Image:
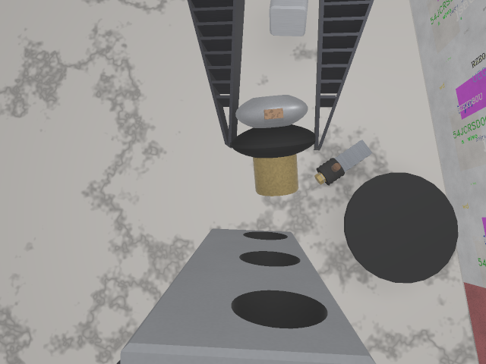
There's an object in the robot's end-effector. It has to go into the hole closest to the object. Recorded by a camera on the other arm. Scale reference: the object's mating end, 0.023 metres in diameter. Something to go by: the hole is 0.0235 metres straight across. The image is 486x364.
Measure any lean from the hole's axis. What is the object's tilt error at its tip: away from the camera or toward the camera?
The tip is off by 11.2° away from the camera.

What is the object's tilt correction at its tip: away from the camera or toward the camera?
The tip needs 11.2° toward the camera.

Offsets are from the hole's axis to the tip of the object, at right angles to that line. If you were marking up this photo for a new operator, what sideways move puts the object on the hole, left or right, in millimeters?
Left, 5.3 mm

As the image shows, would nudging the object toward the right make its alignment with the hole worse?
Yes

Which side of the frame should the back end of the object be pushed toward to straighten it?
Right

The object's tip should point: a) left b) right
a
